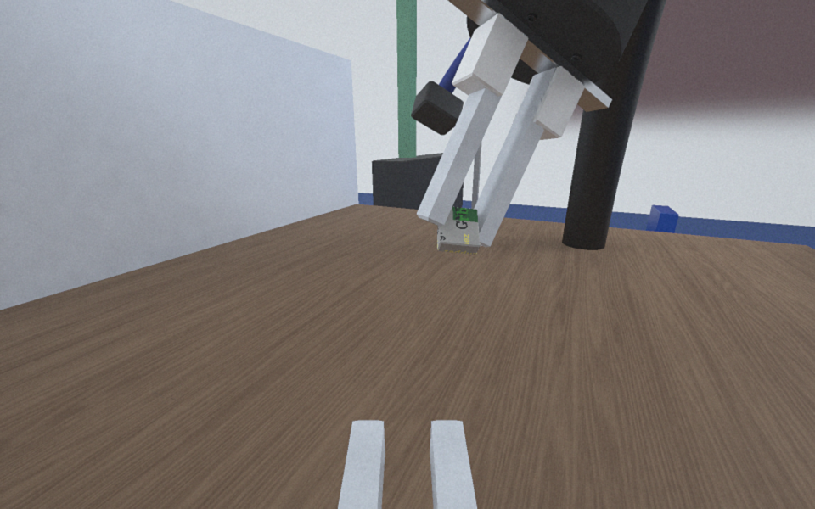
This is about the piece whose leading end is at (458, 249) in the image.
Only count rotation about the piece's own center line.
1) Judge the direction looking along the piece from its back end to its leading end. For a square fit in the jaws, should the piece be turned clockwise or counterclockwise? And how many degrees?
counterclockwise, 26°

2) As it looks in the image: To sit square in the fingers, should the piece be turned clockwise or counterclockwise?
clockwise

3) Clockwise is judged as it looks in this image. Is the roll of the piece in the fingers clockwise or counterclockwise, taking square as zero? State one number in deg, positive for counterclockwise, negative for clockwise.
+26

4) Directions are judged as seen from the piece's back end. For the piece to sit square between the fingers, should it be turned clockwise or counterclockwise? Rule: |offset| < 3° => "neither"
counterclockwise
